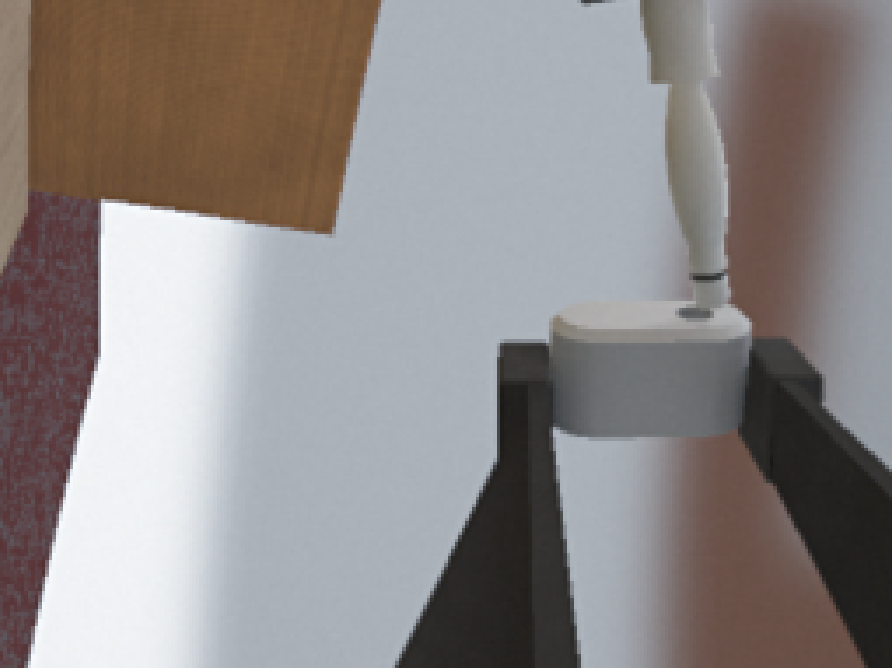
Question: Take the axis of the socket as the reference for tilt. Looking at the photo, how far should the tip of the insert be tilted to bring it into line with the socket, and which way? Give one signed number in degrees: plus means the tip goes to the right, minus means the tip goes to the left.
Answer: -10°
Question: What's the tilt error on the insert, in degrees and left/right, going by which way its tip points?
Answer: 10° right
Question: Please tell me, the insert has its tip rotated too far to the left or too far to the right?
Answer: Too far to the right.
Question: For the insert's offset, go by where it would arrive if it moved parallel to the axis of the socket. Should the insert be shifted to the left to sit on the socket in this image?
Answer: Yes
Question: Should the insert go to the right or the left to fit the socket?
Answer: It should go to the left.
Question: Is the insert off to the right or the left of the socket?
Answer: It's off to the right.
